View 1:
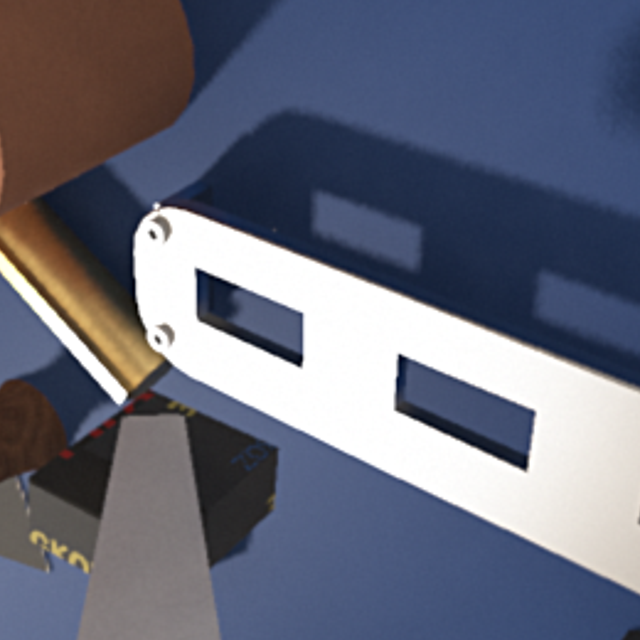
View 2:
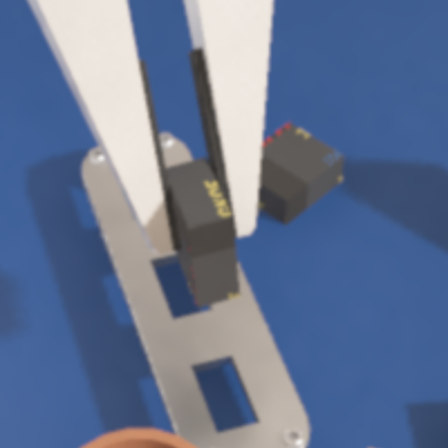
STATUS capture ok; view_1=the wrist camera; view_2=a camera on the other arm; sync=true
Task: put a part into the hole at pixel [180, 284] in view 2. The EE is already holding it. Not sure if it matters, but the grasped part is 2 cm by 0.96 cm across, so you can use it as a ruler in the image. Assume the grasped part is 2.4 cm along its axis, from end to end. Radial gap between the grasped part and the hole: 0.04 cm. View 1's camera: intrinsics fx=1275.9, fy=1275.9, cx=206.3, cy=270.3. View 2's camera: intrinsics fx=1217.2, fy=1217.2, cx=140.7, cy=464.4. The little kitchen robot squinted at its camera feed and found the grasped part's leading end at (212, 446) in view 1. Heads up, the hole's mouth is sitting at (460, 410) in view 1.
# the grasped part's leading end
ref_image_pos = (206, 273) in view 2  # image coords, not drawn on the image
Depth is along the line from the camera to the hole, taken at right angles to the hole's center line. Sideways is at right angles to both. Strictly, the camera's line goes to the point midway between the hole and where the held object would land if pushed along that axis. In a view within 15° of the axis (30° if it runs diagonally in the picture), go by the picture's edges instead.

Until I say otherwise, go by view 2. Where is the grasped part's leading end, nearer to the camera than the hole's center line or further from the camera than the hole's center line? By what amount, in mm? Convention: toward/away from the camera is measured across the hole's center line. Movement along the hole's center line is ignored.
nearer, 20 mm

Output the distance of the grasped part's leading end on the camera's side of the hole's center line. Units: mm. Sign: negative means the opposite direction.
+20

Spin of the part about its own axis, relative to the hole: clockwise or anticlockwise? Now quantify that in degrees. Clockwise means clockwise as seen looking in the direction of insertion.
clockwise, 1°

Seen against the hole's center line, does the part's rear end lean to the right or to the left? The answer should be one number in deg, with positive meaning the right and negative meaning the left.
-5

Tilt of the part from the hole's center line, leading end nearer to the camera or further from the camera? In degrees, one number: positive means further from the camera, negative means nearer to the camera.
-3

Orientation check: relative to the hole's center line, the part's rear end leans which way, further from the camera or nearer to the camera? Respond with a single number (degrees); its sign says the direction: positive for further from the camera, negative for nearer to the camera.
+3

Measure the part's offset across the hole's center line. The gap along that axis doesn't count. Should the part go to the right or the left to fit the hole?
It should go to the left.

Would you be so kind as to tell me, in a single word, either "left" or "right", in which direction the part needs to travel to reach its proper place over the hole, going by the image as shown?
left

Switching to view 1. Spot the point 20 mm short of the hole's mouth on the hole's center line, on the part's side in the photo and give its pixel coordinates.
(376, 491)

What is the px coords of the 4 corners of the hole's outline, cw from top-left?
(396, 350), (537, 410), (527, 473), (391, 411)

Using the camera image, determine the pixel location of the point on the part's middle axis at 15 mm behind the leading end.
(139, 506)

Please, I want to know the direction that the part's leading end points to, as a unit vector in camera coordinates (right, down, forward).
[0.58, -0.38, 0.72]

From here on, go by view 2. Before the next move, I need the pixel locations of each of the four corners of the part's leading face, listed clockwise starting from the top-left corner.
(174, 249), (214, 238), (240, 297), (198, 309)

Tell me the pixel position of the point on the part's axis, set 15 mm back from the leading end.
(200, 222)

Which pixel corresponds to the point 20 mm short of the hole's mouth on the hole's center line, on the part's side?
(179, 227)

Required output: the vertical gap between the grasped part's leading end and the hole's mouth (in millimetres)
26 mm

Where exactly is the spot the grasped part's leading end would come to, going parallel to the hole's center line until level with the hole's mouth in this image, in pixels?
(206, 346)

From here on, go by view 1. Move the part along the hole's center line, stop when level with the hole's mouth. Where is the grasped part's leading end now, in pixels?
(329, 353)
